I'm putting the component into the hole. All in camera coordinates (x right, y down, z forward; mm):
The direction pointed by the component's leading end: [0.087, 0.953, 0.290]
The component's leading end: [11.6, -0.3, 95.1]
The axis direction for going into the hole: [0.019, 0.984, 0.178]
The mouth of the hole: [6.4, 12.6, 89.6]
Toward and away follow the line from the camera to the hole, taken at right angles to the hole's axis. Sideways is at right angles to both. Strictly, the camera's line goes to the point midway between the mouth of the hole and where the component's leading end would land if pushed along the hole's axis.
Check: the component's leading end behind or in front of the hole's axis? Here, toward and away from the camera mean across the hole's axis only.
behind
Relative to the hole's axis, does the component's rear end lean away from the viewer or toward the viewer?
toward
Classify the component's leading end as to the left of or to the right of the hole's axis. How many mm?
4.7 mm right
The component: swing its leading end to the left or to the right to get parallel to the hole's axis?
left
